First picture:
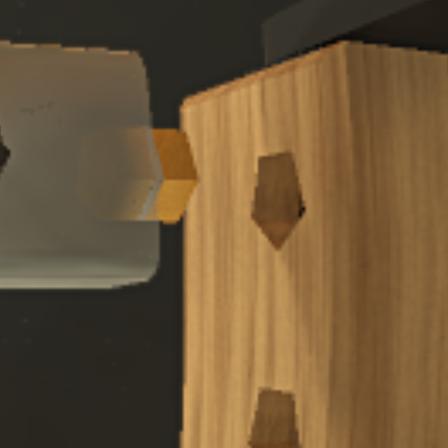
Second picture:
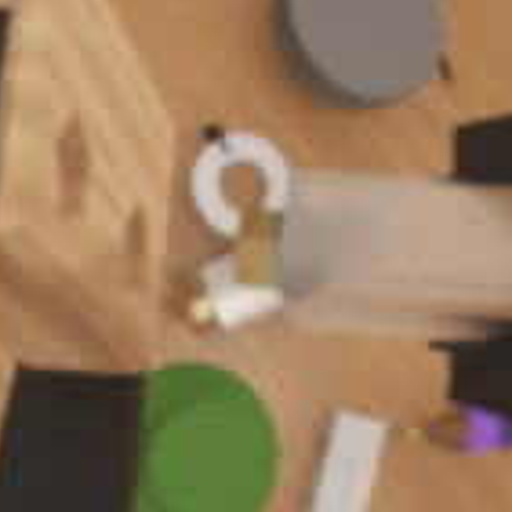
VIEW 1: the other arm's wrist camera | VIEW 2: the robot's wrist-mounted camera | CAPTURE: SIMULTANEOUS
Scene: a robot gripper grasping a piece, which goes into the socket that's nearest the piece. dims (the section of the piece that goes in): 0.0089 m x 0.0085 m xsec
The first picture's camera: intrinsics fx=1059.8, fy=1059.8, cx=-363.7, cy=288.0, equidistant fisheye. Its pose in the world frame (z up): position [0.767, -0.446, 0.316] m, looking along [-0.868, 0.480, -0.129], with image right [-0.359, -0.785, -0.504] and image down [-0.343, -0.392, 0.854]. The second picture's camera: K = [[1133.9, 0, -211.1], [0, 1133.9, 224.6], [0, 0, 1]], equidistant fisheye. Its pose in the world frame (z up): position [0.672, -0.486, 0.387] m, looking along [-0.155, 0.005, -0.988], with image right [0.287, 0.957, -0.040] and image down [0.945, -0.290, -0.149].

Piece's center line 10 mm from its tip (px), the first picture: [88, 170]
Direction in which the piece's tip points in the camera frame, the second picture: [-0.83, -0.06, 0.56]
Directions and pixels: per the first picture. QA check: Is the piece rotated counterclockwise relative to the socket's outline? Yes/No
Yes
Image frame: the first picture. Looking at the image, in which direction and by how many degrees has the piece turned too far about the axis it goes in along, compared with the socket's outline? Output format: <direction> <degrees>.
counterclockwise 5
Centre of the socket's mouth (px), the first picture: [276, 197]
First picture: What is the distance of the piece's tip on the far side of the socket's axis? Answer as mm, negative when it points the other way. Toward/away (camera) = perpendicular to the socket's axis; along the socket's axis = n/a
1.1
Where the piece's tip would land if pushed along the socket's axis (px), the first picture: [271, 178]
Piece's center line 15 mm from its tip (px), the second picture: [373, 258]
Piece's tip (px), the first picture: [176, 174]
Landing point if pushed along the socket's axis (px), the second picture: [141, 247]
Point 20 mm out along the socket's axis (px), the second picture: [312, 253]
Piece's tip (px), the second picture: [240, 249]
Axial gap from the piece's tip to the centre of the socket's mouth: 11.5 mm
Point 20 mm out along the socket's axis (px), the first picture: [105, 192]
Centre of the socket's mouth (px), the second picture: [136, 249]
